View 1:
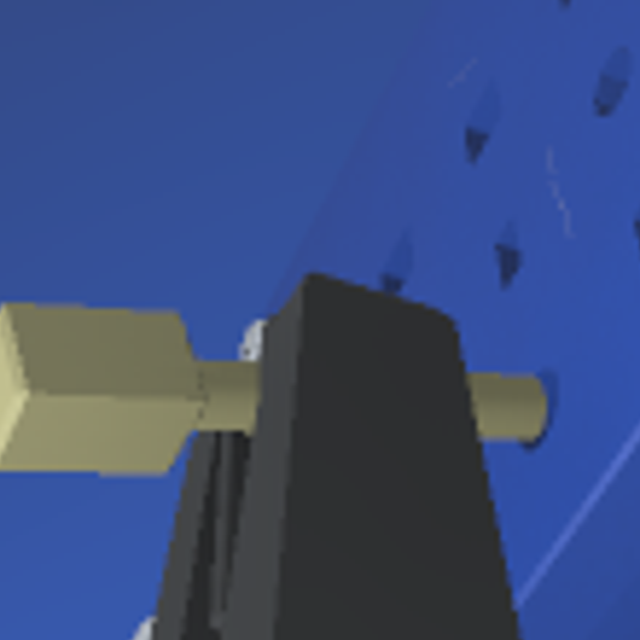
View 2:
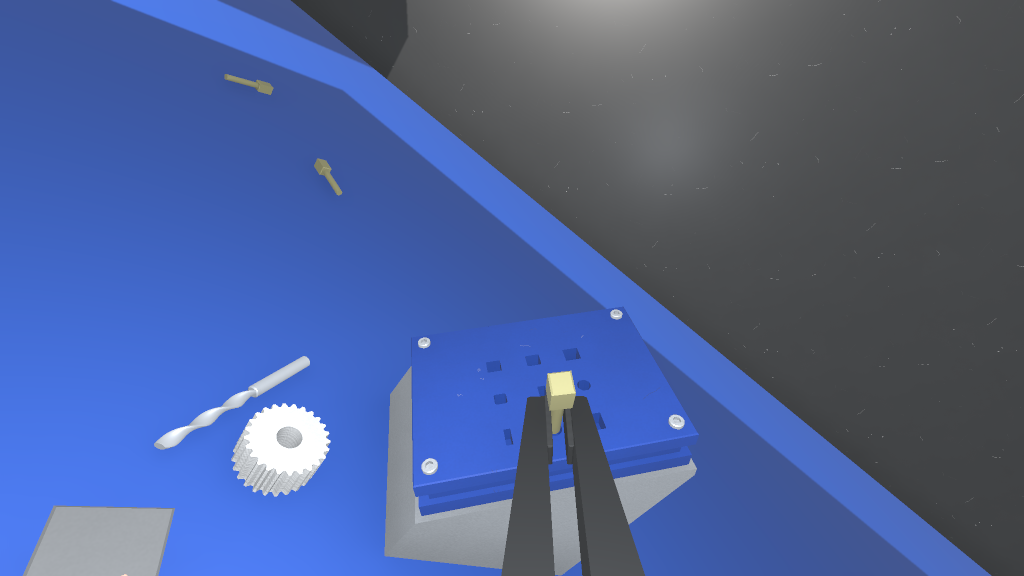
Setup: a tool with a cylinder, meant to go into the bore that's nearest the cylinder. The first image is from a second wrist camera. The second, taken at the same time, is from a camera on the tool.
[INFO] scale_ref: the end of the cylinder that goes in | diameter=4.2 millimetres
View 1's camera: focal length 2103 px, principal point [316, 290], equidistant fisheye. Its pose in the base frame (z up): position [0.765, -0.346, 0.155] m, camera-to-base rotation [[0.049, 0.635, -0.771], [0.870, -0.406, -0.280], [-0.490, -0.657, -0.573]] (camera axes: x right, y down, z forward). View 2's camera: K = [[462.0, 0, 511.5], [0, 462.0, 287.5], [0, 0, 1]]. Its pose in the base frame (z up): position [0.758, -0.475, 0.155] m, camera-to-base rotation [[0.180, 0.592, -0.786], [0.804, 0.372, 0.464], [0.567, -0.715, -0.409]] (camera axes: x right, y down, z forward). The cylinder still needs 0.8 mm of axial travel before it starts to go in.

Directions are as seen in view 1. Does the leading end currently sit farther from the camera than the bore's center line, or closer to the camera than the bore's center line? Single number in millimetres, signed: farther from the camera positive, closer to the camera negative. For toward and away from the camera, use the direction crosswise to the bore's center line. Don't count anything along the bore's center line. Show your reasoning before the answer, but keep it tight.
View 1: leading end at [527, 407], bore at [538, 409]
View 2: leading end at [553, 427], bore at [553, 428]
Let g be the gap along the axis, d the offset away from view 1's camera, and s the offset downward in view 1
s ≈ 0.1 mm
In view 1 it looks 0.7 mm out along the axis: 0.92 g + 0.4 d = 0.7
In view 2 it looks 0.0 mm across the axis (right is positive): -0.81 d - 0.59 s = 0.0
Solving: g = 0.8 mm, d = -0.1 mm
=> -0.1
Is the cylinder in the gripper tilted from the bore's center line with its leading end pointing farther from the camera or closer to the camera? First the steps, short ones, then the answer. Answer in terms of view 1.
If it were straight, the cylinder would be seen about 67° from end-on
It's seen about 56° from end-on
Its rear end leans 67 - 56 = 11° closer to the camera, so its leading end points farther from the camera
=> farther
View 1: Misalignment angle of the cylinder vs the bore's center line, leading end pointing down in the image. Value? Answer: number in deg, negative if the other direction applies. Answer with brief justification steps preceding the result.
Leading end at [527, 407]
30 mm back along its center line: [92, 390]
If it were straight, that would be at [83, 275]
The difference has a component of 104.8 px down in the image
At about 17.08 px/mm, that's 104.8 / 17.08 = 6.1 mm
Its rear end leans asin(6.1 / 30) = 12° that way, so its leading end points up in the image
=> -12
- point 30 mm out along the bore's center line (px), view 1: [95, 278]
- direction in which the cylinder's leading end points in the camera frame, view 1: [0.88, 0.06, 0.48]
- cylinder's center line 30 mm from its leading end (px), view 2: [560, 391]
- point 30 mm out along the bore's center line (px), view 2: [556, 367]
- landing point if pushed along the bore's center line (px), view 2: [553, 429]
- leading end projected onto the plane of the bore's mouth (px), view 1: [538, 410]
